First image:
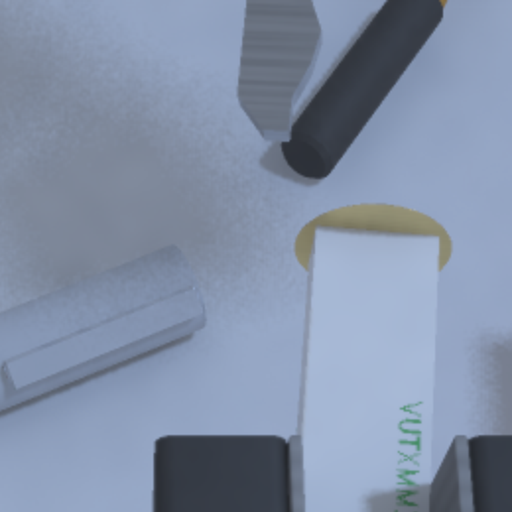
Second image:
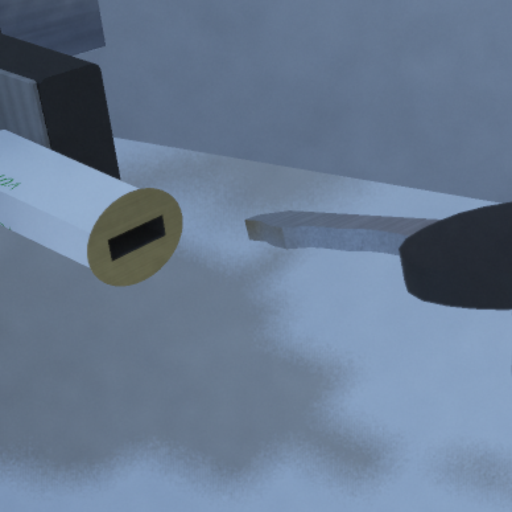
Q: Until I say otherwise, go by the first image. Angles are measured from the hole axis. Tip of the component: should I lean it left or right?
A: Right.
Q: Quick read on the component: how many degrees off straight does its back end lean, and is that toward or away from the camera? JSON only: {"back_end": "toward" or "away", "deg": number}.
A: {"back_end": "toward", "deg": 19.0}
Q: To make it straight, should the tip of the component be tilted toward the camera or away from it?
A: The tip should be tilted 19.0° toward the camera.
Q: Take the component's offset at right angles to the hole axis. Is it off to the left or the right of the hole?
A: left
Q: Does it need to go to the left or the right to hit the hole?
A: right
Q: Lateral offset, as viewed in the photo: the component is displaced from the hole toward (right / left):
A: Left
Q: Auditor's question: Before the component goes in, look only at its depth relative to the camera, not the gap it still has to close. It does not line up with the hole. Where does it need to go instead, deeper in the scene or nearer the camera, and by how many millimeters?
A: Deeper in the scene, 2 mm
